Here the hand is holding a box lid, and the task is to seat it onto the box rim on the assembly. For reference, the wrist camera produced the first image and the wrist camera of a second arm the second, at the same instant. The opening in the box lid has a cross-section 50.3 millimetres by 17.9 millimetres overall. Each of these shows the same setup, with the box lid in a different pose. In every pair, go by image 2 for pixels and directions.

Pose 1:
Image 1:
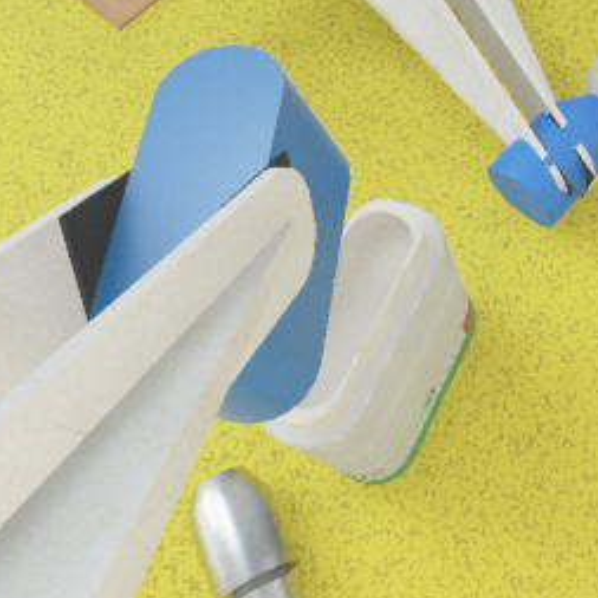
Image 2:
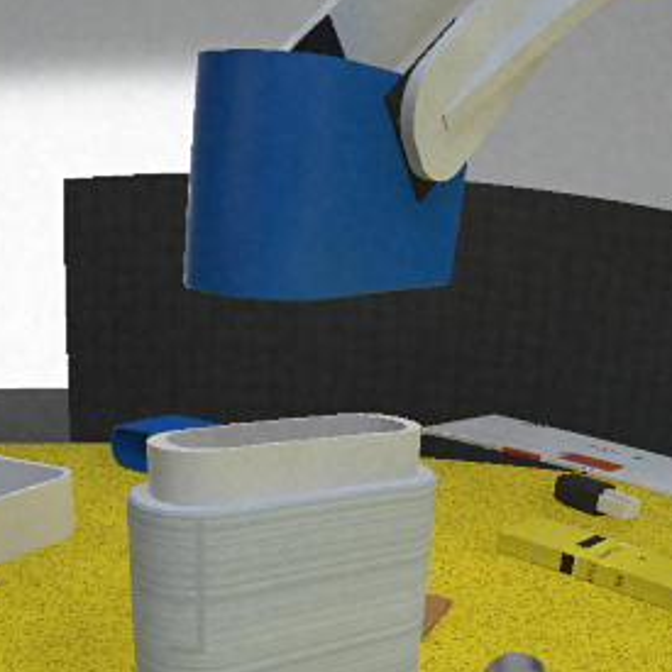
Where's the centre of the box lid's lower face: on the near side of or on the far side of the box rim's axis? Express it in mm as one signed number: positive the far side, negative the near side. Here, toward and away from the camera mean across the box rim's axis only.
-3
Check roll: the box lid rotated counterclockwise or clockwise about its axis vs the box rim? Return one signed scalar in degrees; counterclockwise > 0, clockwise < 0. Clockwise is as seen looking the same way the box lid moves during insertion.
22
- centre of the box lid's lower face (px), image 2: [330, 278]
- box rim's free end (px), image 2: [291, 429]
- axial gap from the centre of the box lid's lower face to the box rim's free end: 25 mm

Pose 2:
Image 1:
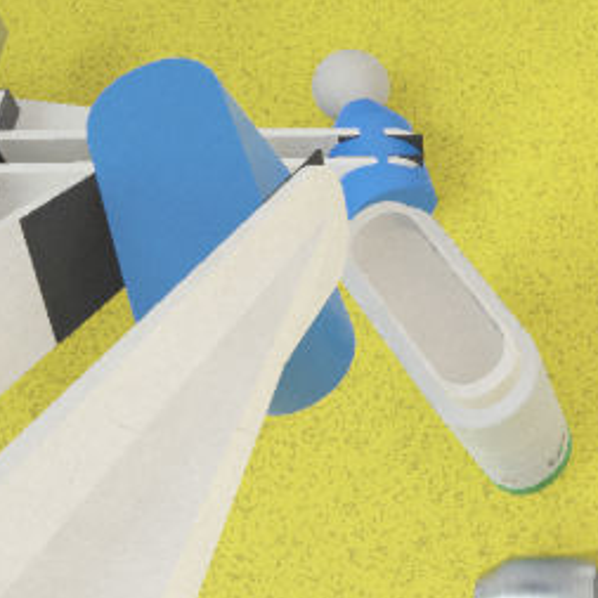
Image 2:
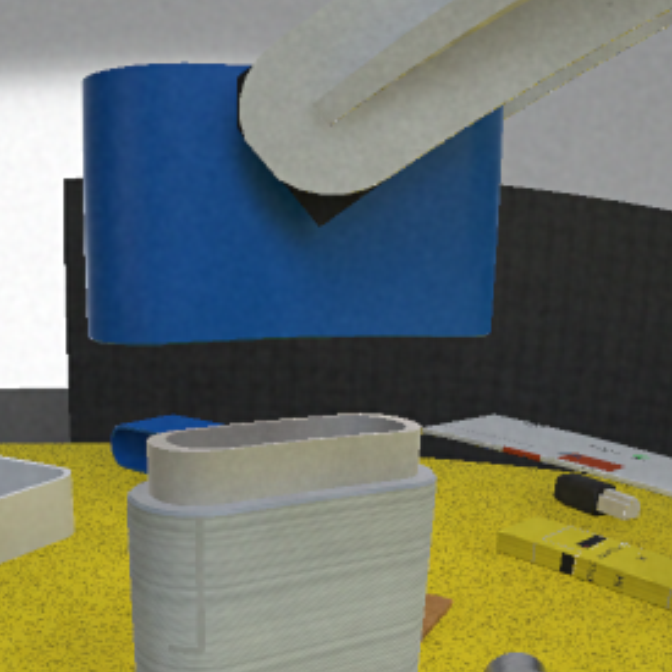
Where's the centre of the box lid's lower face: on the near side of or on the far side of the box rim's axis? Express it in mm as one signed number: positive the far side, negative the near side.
-24
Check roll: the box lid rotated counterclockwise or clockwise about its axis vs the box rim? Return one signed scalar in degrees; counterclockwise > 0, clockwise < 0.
-11
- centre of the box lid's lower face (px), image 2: [298, 327]
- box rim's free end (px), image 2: [291, 429]
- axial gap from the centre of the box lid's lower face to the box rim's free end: 19 mm

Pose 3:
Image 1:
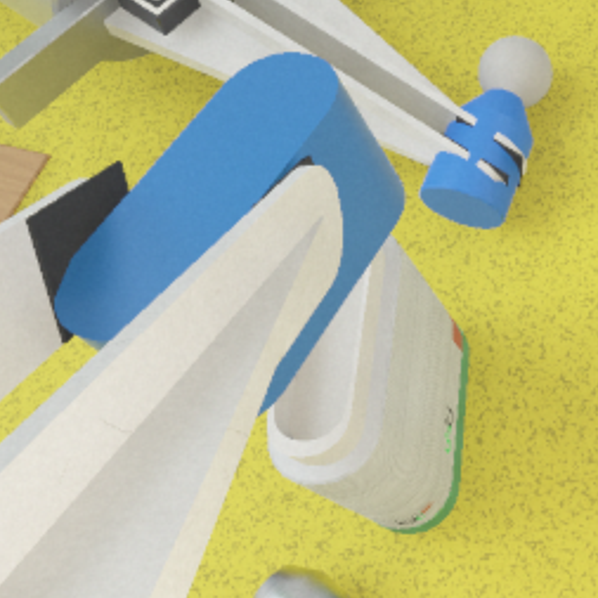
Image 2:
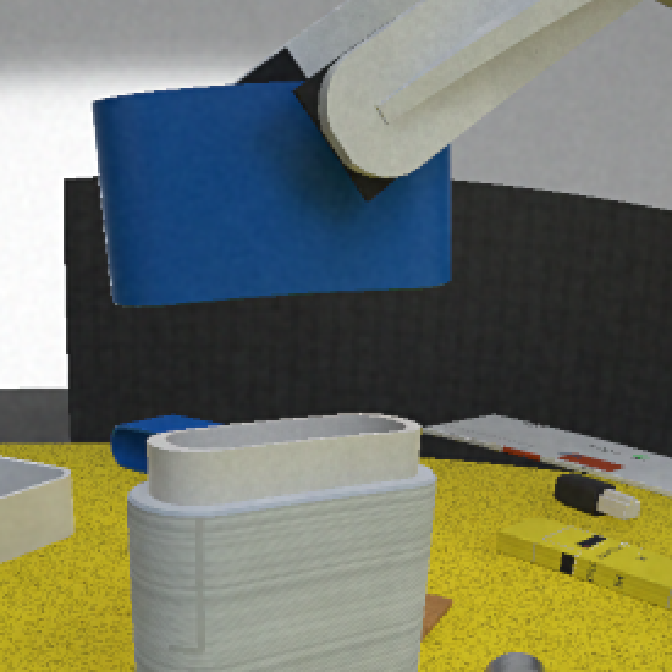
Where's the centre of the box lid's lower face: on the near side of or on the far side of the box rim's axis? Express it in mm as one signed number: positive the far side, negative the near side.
3
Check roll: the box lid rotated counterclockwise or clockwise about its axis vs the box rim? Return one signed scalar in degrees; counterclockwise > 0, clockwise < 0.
-25
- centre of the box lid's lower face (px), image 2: [282, 284]
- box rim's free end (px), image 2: [291, 429]
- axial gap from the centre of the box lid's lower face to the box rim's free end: 24 mm
